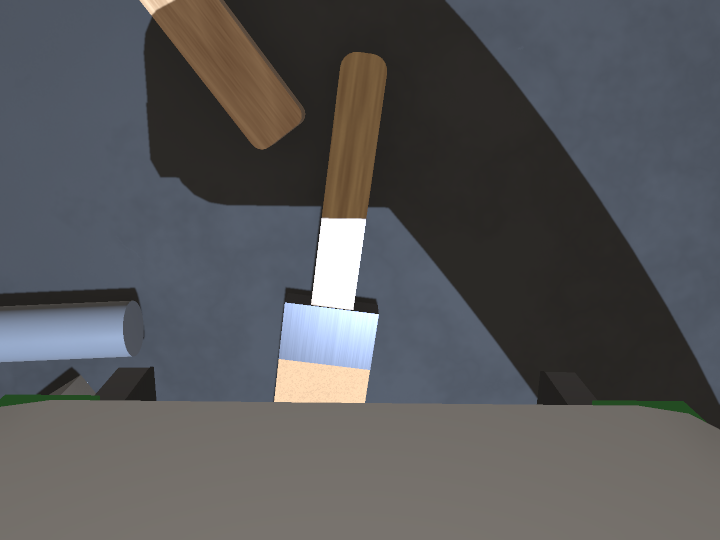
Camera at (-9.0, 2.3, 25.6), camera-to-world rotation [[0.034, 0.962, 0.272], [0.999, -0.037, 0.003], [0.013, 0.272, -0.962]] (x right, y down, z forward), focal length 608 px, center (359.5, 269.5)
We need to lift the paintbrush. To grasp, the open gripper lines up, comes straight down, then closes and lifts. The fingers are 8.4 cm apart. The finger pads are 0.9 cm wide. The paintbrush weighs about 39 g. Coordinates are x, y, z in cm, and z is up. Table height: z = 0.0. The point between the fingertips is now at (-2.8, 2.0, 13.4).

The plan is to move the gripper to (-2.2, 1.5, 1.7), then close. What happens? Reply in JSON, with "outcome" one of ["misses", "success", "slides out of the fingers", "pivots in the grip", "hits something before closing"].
{"outcome": "misses"}

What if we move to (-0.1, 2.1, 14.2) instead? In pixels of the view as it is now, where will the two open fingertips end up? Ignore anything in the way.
(163, 514) and (544, 517)

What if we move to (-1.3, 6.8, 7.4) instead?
(369, 338) and (629, 341)
